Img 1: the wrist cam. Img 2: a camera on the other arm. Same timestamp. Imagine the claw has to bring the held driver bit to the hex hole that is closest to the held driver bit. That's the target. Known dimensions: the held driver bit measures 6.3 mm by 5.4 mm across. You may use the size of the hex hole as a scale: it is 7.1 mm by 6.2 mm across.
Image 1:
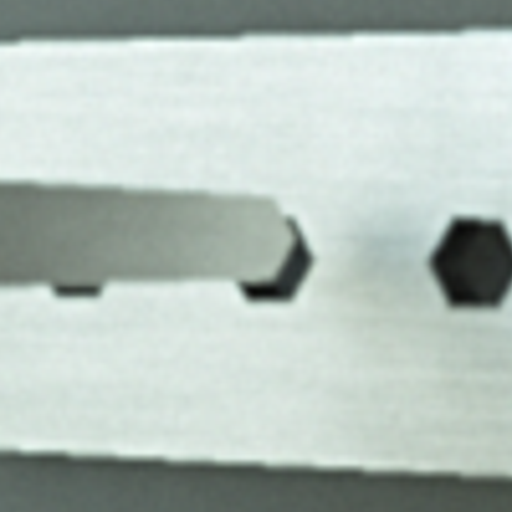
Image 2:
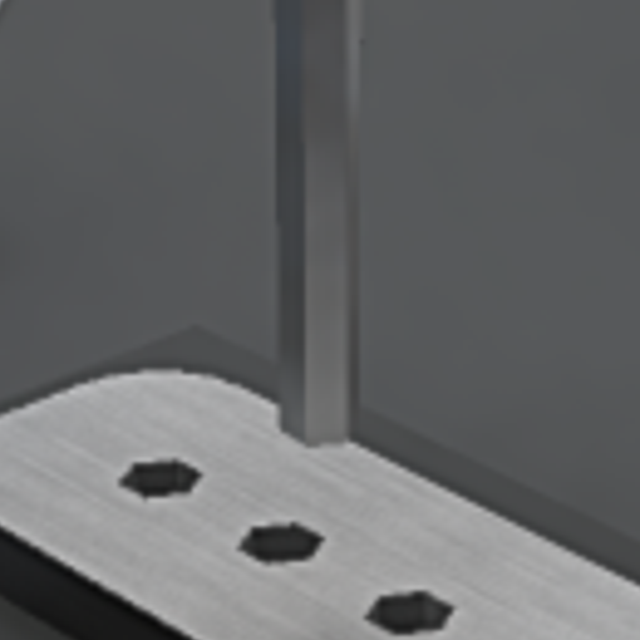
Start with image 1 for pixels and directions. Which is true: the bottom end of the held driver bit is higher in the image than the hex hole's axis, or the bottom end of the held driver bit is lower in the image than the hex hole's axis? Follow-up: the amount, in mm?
1.4 mm higher
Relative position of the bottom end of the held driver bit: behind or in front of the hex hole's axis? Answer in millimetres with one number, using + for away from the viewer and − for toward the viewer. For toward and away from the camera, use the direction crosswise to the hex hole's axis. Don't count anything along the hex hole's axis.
-3.6
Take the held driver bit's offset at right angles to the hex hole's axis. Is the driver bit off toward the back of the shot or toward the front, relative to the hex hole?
Toward the front
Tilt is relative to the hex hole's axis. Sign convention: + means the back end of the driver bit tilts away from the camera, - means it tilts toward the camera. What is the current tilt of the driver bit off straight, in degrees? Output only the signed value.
-3
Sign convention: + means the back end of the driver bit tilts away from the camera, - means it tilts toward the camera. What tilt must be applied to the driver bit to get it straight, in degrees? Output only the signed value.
+3
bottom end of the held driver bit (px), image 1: (251, 236)
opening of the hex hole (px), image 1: (269, 259)
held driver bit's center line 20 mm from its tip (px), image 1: (123, 235)
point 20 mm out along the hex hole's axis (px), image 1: (135, 253)
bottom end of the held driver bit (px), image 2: (320, 430)
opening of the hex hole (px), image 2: (281, 543)
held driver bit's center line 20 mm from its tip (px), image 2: (318, 197)
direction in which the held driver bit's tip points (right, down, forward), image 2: [-0.03, 0.88, 0.48]
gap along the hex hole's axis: 10.8 mm
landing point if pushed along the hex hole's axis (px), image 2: (323, 553)
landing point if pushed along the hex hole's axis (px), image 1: (317, 241)
